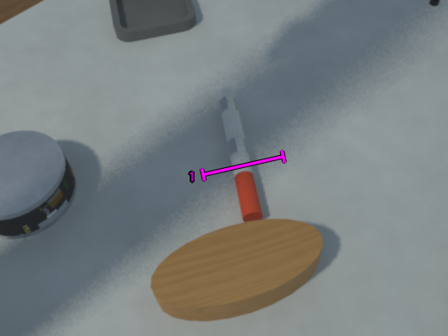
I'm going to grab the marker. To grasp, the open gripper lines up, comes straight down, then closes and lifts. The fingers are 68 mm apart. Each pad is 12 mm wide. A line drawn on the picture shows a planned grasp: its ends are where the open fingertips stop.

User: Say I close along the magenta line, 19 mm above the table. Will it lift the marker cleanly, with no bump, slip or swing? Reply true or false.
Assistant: false
